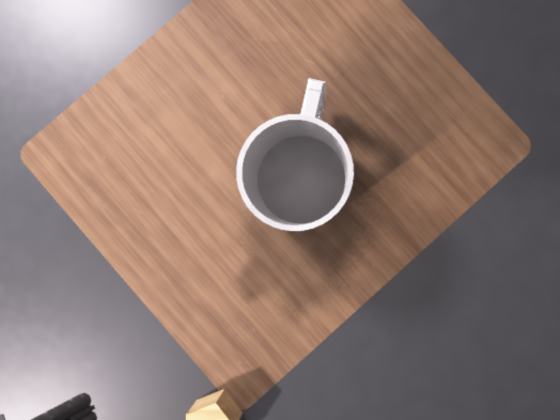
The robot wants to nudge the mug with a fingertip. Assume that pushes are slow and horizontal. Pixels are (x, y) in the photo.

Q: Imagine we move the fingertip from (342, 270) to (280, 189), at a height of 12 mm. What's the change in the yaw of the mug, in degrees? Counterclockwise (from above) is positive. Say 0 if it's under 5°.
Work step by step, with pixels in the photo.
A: In the photo, it goes mostly up.
The center of mass is at (300, 168).
The push's line passes left of the center of mass.
Pushing up, left of the center of mass, turns it clockwise.
Answer: -40
